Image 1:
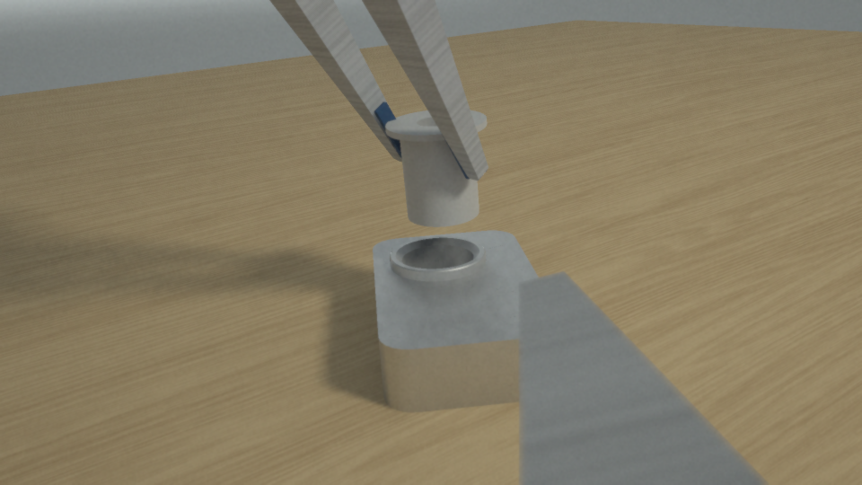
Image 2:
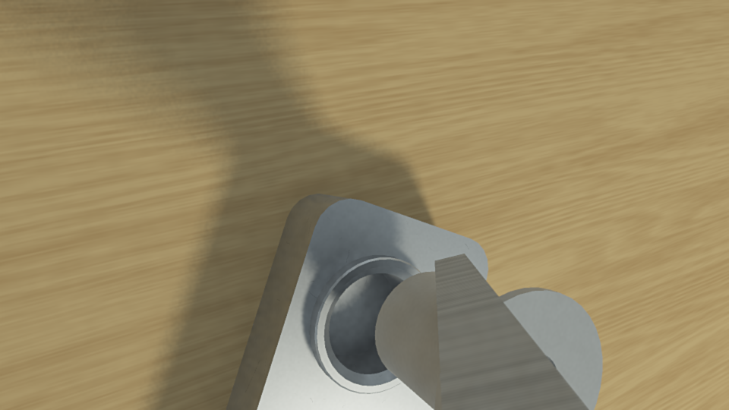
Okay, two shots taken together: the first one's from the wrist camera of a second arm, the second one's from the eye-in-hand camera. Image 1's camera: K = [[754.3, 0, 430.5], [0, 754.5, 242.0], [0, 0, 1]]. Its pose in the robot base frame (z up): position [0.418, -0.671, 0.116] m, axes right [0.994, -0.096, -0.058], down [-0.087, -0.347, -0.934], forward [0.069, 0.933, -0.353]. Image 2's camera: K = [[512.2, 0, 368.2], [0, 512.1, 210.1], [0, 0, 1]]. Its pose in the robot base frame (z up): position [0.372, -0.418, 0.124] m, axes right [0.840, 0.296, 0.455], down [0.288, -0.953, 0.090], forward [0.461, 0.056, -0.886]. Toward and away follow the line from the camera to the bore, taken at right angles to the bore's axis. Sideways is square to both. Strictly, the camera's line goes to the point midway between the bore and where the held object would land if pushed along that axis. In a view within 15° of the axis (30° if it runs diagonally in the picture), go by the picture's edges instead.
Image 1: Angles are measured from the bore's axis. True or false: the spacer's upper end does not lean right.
true
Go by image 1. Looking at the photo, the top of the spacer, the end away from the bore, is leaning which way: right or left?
left
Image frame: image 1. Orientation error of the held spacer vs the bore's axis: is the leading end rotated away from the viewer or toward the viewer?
Away
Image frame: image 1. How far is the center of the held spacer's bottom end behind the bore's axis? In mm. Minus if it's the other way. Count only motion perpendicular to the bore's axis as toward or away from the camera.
+4
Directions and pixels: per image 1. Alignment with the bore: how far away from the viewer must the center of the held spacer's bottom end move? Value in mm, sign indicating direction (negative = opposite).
-4
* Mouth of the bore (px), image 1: (437, 252)
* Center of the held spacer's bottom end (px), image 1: (443, 213)
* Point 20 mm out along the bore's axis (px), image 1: (434, 195)
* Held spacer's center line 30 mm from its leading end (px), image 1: (436, 126)
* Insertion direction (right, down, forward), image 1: [0.06, 0.93, 0.35]
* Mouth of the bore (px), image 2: (380, 326)
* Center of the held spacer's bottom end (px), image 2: (425, 326)
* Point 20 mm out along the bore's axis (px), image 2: (428, 355)
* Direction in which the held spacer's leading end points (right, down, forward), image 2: [-0.42, -0.12, 0.90]
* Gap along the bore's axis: 12 mm
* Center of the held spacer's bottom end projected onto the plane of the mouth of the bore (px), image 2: (396, 311)
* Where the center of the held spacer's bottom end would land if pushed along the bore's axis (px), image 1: (445, 247)
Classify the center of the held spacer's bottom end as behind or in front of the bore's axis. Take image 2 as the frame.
Behind
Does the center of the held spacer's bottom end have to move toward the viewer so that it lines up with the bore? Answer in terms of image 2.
Yes
